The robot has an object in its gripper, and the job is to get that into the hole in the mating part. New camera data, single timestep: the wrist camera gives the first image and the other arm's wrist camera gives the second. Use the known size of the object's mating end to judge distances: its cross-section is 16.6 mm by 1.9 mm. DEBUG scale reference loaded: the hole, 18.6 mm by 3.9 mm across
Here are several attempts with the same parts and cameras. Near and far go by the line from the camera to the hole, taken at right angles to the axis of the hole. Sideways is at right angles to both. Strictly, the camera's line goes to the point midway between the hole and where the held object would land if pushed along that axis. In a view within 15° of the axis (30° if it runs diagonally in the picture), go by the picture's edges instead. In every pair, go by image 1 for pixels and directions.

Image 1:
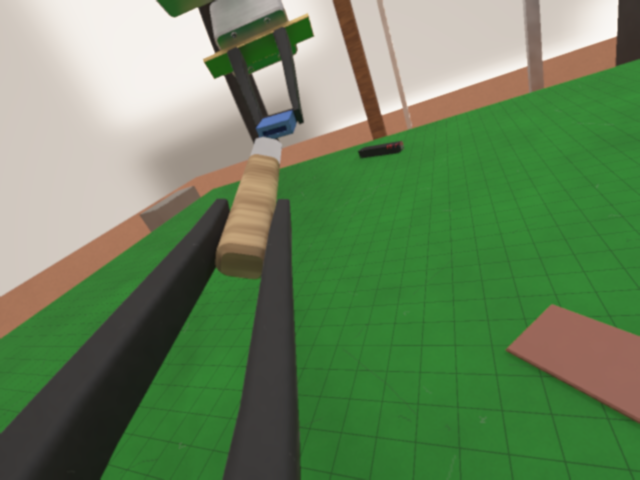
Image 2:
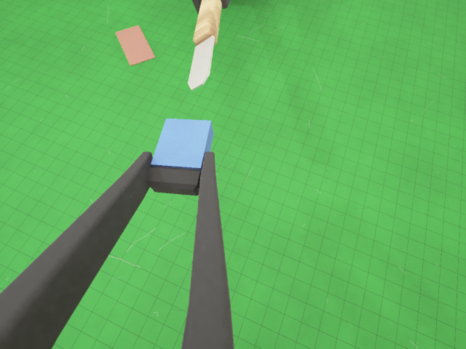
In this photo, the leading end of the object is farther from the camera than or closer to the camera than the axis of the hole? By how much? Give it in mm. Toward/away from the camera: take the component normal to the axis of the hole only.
3 mm closer
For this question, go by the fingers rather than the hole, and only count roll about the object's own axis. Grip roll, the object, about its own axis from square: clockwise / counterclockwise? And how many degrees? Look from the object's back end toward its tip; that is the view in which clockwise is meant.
13° clockwise
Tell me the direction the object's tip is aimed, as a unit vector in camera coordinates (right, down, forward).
[-0.07, -0.56, 0.83]

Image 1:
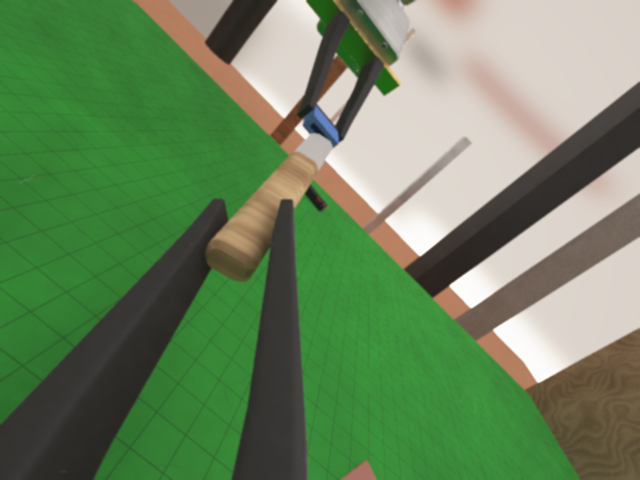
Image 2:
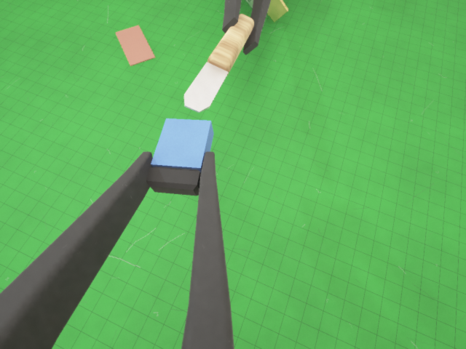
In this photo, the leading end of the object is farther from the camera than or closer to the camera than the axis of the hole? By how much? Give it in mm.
1 mm closer
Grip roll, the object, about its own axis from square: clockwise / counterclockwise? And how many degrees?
29° clockwise
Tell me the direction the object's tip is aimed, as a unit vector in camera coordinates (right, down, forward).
[0.24, -0.56, 0.80]

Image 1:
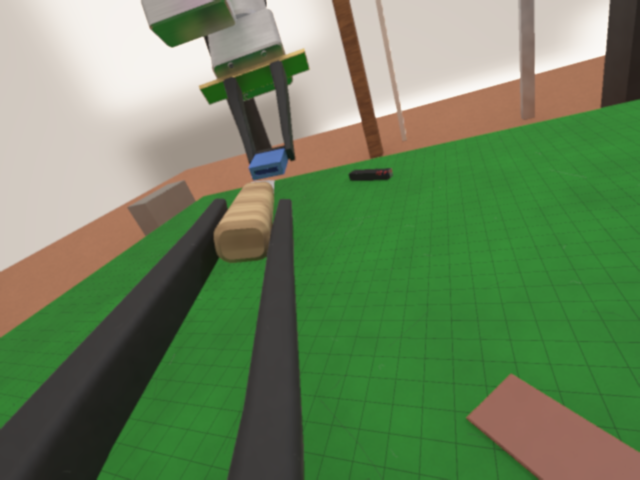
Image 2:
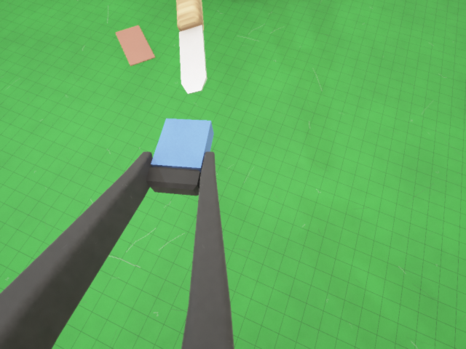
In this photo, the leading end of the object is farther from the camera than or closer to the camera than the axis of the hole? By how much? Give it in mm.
3 mm closer
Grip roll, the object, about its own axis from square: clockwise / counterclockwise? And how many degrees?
3° counterclockwise
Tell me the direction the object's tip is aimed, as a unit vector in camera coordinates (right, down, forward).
[-0.12, -0.31, 0.94]

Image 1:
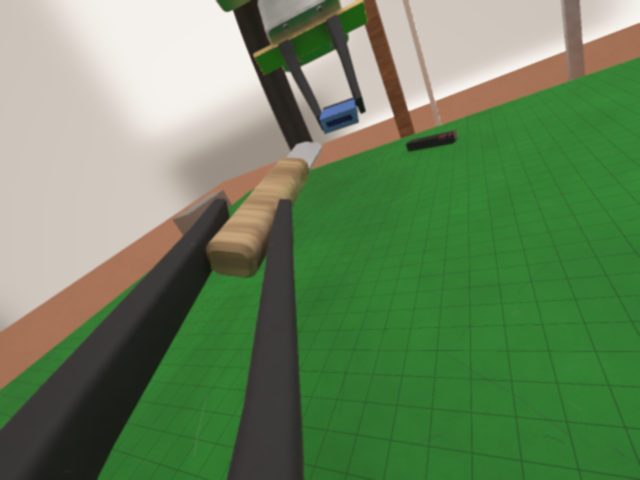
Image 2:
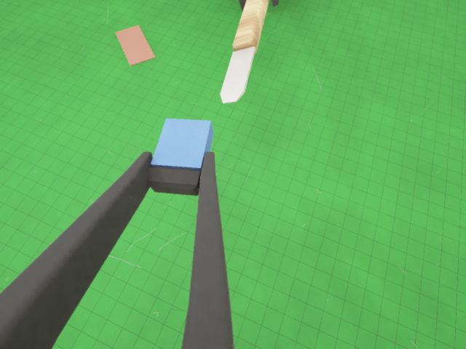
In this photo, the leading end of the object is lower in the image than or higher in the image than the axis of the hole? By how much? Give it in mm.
9 mm lower
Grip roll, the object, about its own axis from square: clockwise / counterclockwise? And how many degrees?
0°
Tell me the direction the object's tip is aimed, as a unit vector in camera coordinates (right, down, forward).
[0.17, -0.53, 0.83]

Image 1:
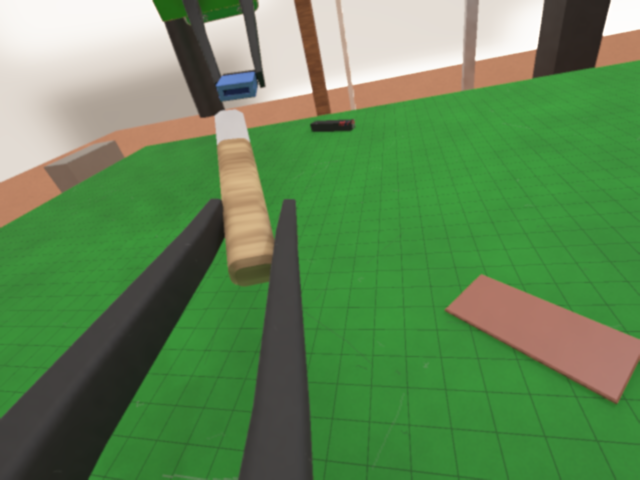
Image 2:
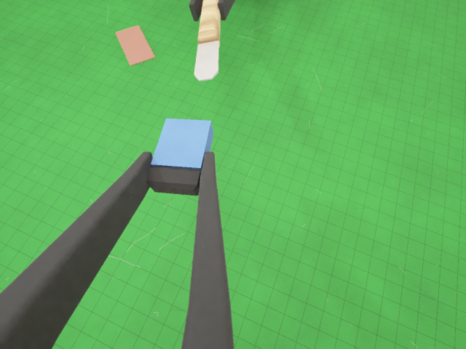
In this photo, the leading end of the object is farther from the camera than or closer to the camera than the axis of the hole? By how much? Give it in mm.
2 mm farther
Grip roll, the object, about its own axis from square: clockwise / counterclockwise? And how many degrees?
2° clockwise
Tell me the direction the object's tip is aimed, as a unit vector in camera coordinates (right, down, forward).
[-0.27, -0.68, 0.69]

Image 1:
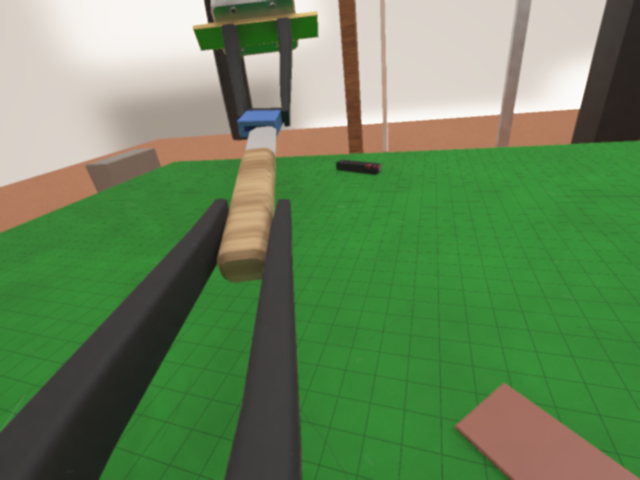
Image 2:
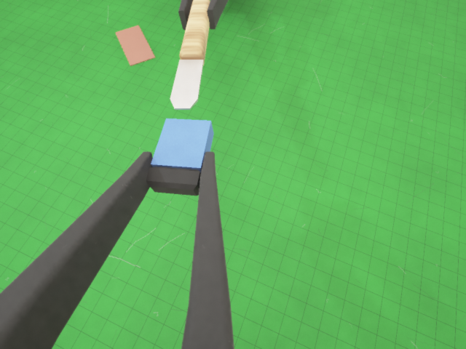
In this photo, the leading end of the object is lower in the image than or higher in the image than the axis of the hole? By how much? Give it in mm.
3 mm higher
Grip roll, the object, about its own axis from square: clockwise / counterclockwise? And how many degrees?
4° counterclockwise
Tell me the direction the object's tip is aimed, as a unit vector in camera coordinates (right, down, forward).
[-0.09, -0.62, 0.78]
